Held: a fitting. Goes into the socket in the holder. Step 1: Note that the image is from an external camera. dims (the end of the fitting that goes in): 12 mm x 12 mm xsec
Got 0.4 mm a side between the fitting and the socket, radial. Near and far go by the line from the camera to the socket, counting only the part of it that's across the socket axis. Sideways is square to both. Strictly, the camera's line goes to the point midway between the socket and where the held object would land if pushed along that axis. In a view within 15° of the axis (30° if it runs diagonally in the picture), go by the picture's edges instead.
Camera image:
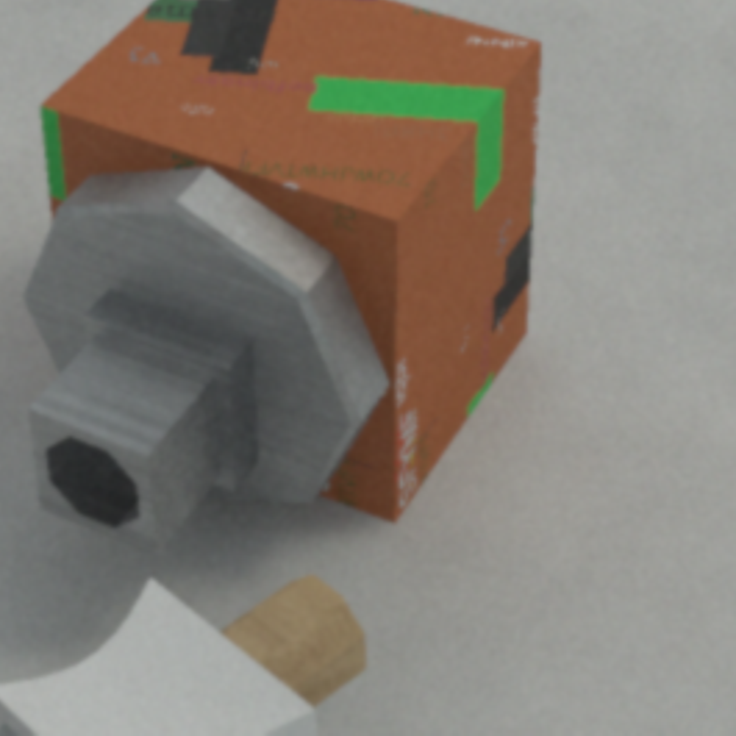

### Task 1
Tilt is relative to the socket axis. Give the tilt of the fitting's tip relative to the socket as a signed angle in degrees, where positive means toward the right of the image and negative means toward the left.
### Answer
+17.1°
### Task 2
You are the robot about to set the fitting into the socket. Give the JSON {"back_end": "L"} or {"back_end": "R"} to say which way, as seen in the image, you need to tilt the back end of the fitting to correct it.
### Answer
{"back_end": "R"}
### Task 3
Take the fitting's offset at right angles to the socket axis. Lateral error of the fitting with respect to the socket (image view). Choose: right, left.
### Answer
Right
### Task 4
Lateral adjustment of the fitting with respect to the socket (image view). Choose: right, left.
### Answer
Left
